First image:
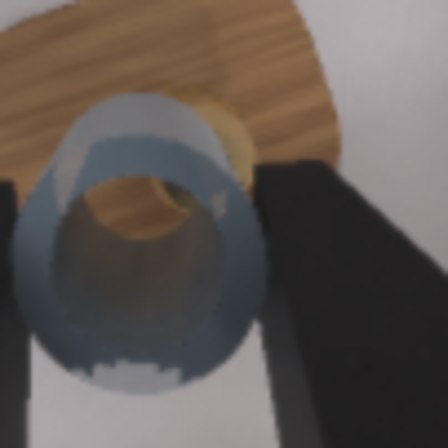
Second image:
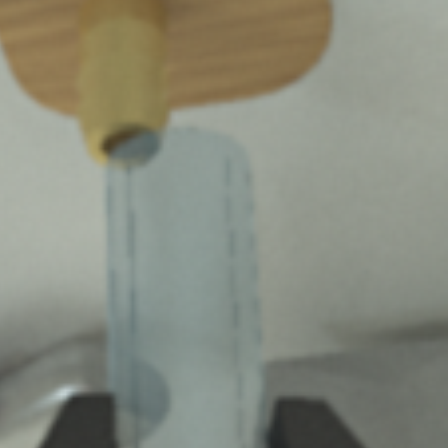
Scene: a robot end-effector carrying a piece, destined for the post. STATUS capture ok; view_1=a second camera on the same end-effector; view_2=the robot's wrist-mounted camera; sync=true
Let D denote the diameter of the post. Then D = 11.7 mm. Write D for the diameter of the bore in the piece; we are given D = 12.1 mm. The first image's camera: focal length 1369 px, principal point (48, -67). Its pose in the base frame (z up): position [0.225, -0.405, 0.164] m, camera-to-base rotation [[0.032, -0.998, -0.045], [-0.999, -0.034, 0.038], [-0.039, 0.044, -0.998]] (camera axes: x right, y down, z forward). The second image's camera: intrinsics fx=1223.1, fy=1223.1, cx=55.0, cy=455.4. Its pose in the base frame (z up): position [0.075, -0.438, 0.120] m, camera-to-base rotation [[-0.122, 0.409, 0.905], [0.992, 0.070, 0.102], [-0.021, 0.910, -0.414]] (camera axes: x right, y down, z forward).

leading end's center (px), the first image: (140, 179)
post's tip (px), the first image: (204, 170)
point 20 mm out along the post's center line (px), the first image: (220, 219)
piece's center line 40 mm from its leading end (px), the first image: (138, 249)
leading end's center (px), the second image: (177, 167)
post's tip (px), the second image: (123, 146)
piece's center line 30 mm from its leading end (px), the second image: (186, 395)
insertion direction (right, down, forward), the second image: [0.02, -0.91, 0.41]
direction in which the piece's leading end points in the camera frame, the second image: [0.00, -0.95, 0.32]
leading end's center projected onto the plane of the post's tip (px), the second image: (176, 148)
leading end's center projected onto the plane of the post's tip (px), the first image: (140, 173)

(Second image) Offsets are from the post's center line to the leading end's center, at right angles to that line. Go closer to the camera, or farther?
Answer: Closer.

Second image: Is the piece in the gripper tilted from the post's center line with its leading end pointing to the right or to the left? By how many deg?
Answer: left, 1°

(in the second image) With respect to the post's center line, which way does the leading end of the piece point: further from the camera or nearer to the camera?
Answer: nearer

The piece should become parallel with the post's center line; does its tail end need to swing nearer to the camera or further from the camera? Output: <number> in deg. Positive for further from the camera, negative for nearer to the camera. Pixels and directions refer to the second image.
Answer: -6
